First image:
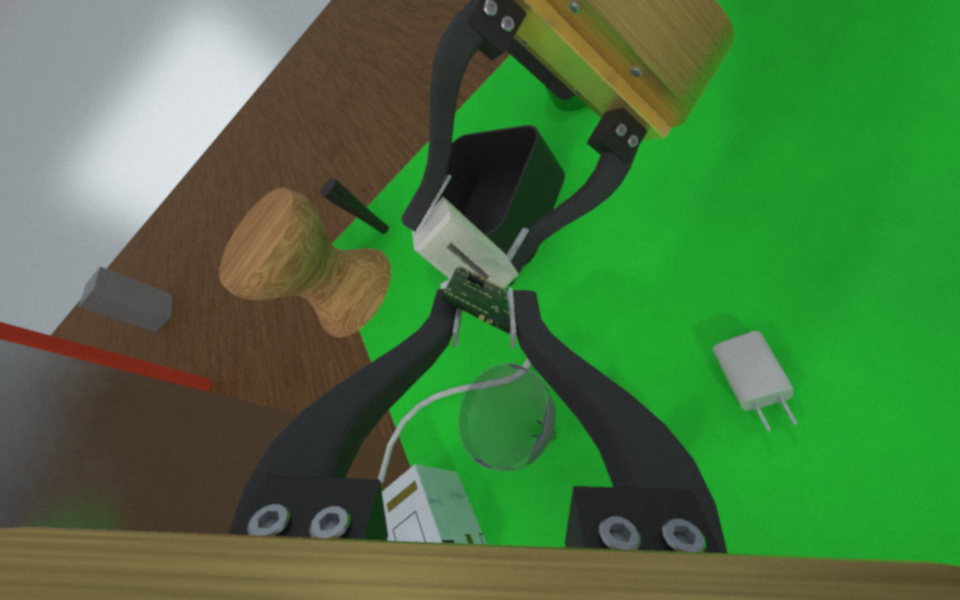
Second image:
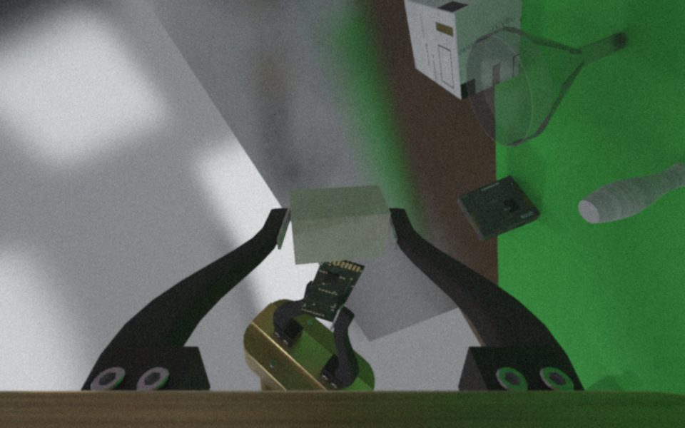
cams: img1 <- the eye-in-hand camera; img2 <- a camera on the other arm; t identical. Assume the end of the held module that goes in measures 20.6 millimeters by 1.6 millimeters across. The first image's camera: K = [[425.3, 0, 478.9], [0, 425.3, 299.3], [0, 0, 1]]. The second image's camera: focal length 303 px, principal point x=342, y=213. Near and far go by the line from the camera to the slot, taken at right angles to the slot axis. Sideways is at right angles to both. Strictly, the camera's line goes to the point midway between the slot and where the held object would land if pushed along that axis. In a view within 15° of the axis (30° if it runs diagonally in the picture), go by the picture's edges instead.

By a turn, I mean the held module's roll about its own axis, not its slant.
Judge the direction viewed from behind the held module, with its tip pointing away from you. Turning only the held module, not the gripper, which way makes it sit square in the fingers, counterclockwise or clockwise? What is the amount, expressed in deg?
counterclockwise, 26.9°
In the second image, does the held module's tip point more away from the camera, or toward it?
toward
